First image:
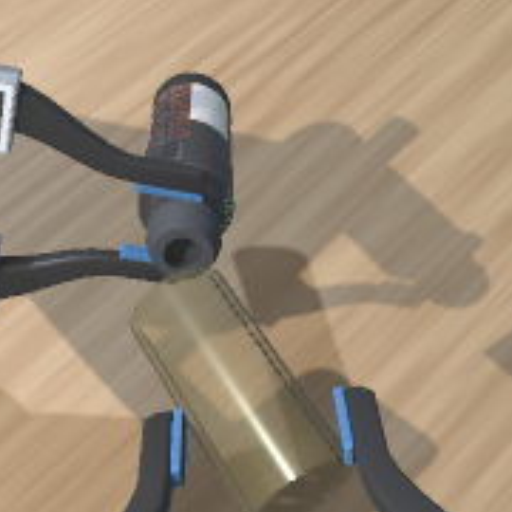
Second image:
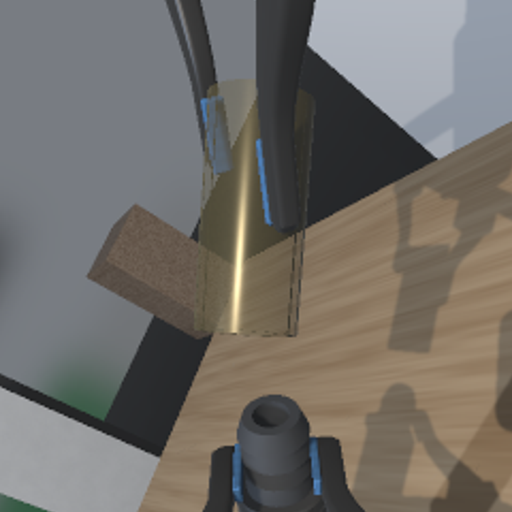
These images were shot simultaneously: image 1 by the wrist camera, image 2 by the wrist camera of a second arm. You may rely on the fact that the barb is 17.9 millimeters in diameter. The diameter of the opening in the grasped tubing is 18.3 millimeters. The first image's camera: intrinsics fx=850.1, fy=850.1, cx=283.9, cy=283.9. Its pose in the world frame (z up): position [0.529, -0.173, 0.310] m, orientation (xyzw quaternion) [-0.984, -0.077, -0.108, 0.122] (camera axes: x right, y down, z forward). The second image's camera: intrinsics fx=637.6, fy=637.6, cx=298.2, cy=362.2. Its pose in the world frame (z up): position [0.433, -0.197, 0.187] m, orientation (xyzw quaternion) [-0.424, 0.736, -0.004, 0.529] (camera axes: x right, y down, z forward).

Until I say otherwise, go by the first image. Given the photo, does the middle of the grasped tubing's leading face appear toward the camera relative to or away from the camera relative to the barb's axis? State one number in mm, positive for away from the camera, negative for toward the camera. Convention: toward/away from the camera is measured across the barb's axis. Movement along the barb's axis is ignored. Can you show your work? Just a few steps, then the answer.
The first image: leading end at (178, 304), barb at (183, 254)
The second image: leading end at (245, 332), barb at (270, 414)
Let g be the gap along the axis, d the offset away from the first image's camera, and s the offset to the right in the first image
s ≈ -0.4 mm
In the first image it looks 10.3 mm out along the axis: 0.51 g + 0.86 d = 10.3
In the second image it looks 17.7 mm out along the axis: 0.73 g + 0.06 d + 0.68 s = 17.7
Solving: g = 24.8 mm, d = -2.8 mm
Answer: -2.8
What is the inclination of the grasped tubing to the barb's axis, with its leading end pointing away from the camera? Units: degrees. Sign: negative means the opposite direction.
-18
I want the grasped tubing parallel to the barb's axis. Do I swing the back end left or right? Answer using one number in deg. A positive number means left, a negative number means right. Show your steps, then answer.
Leading end at (178, 304)
30 mm back along its center line: (252, 418)
If it were straight, that would be at (171, 401)
The difference has a component of 83.8 px right
At about 5.53 px/mm, that's 83.8 / 5.53 = 15.2 mm
Its back end leans asin(15.2 / 30) = 30° that way, so its leading end points left
Answer: 30
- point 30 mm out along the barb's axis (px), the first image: (178, 331)
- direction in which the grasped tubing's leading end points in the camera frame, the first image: [-0.53, -0.70, 0.49]
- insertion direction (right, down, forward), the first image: [-0.07, -0.54, 0.84]
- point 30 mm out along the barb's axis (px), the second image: (255, 308)
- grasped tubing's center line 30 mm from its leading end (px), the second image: (255, 187)
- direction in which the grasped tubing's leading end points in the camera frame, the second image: [-0.08, 0.99, 0.09]
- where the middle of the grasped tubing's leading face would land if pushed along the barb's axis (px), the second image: (259, 417)
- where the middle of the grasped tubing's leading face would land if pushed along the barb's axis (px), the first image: (181, 244)
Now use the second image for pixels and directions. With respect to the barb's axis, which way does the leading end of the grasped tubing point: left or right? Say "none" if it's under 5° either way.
left
